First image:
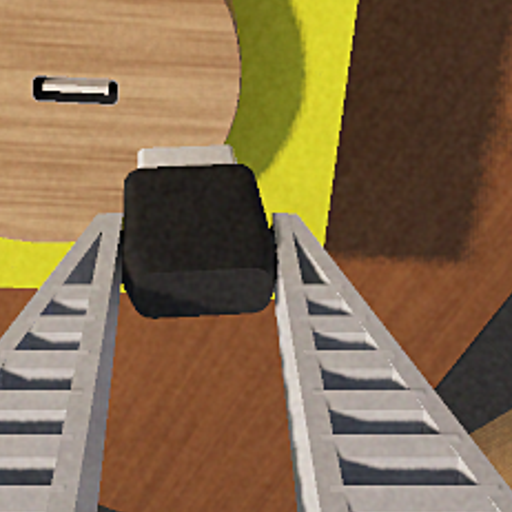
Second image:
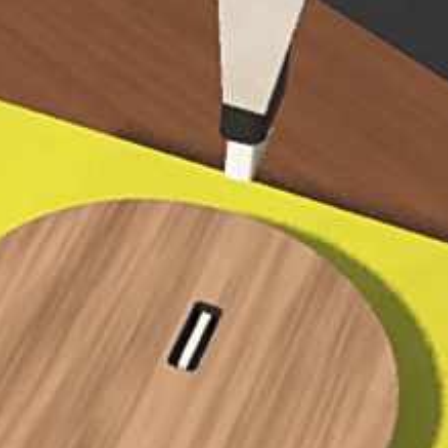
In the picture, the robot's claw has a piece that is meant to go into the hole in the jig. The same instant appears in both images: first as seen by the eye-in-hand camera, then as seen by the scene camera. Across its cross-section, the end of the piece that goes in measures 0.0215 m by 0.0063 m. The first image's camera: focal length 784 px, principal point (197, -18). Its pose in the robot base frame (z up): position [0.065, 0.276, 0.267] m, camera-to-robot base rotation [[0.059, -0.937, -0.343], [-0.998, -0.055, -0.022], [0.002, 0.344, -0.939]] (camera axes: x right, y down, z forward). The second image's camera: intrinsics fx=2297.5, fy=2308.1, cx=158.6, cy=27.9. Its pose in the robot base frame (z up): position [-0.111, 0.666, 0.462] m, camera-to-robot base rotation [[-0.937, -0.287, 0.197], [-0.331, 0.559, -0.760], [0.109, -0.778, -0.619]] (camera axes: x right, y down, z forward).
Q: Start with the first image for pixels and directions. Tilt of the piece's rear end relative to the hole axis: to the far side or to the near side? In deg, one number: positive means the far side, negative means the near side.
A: -4
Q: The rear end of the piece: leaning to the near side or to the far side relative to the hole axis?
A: near side
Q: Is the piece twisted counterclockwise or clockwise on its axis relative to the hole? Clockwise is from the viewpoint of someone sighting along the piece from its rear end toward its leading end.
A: counterclockwise
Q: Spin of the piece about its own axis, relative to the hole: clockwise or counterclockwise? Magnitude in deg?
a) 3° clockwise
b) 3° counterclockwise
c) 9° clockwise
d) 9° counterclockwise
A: b
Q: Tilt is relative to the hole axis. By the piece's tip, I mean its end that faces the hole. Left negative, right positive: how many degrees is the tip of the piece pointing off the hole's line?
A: -4°
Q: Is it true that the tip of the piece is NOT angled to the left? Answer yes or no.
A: no
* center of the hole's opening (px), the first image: (75, 90)
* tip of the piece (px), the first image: (186, 158)
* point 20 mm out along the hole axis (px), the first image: (63, 129)
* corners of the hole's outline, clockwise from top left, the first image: (32, 76), (117, 80), (117, 104), (33, 100)
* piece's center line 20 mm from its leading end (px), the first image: (192, 207)
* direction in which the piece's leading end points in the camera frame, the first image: [-0.08, -0.28, 0.96]
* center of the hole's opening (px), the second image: (195, 335)
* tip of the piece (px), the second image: (248, 153)
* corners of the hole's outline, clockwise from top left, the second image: (196, 299), (225, 309), (194, 373), (165, 363)
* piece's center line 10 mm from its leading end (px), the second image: (252, 118)
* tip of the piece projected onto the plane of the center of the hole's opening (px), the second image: (230, 252)
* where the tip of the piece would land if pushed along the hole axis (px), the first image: (187, 92)
